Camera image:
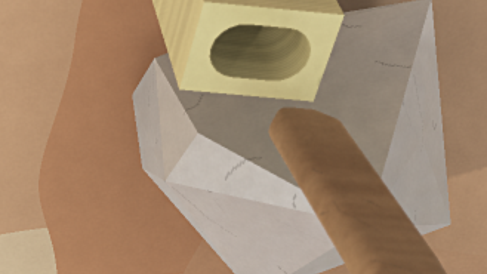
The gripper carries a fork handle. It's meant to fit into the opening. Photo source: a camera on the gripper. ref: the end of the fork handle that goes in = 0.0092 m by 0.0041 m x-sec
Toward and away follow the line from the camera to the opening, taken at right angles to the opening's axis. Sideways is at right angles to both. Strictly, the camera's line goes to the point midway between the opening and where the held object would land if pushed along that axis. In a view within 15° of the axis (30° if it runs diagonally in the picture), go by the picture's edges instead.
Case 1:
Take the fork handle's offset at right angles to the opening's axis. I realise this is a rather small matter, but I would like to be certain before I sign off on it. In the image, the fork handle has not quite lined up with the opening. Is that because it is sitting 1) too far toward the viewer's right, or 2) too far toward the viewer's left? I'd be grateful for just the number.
1
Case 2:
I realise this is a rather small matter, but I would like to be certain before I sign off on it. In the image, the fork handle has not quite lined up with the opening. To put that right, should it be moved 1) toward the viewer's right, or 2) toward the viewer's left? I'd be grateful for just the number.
2
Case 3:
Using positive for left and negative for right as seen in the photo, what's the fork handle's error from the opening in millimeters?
-1.2 mm
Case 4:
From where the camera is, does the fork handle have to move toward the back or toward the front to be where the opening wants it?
front
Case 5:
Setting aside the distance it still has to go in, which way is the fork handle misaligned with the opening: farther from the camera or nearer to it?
Farther
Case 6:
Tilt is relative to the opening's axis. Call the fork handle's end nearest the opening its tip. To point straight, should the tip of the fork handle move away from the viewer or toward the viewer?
toward
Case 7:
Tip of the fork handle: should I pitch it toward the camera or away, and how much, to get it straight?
Toward, 8°
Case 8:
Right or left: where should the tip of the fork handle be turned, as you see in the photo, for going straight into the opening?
right
